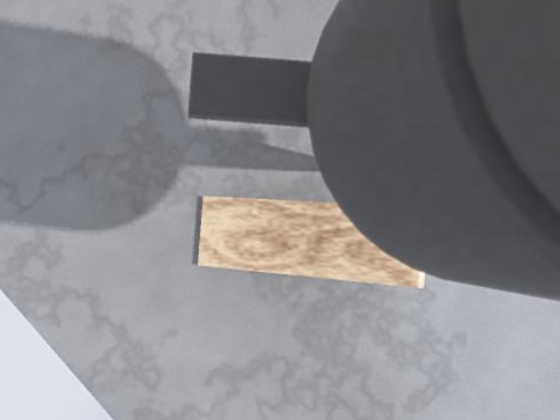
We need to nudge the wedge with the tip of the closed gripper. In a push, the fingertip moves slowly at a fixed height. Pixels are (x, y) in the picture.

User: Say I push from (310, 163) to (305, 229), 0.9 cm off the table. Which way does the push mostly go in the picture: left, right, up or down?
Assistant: down

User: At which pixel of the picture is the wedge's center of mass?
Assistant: (330, 240)

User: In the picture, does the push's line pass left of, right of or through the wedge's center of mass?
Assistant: Left of it

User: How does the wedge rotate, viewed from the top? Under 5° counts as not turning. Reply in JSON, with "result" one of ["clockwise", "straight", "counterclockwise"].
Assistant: {"result": "counterclockwise"}
